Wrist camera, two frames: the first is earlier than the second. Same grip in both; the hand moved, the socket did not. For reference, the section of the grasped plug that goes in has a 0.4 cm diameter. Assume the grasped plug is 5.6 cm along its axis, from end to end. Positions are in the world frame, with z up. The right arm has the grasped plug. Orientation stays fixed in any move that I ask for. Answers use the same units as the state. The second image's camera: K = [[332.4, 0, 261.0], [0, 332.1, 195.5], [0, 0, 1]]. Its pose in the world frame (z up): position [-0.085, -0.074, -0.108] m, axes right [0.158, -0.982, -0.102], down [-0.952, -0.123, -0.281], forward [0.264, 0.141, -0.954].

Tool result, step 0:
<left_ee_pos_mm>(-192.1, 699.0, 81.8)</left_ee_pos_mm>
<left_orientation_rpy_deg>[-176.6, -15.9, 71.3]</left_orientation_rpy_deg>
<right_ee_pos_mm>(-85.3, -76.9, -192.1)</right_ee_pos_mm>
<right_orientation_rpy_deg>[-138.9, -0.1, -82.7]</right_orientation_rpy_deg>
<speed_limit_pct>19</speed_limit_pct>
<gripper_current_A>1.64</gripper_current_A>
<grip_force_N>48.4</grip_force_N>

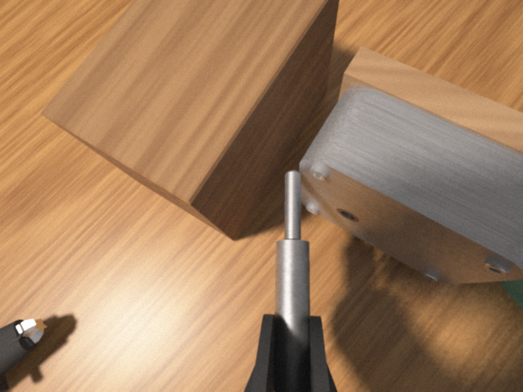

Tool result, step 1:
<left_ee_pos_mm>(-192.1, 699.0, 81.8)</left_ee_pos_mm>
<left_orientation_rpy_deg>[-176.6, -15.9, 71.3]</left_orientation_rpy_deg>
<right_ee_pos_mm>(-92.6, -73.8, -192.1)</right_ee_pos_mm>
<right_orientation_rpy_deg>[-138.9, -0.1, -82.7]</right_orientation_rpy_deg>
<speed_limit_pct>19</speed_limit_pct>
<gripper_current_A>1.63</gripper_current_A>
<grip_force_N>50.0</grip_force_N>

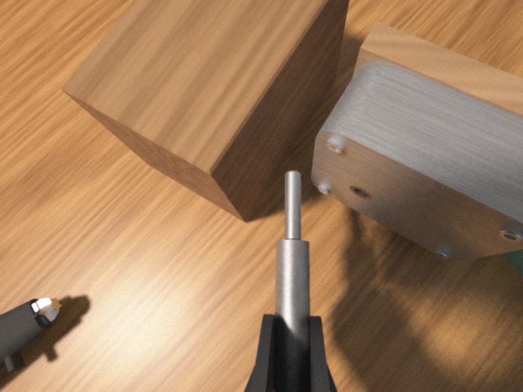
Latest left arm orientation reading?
[-176.6, -15.9, 71.3]

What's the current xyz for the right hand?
(-92.6, -73.8, -192.1)

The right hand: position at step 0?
(-85.3, -76.9, -192.1)
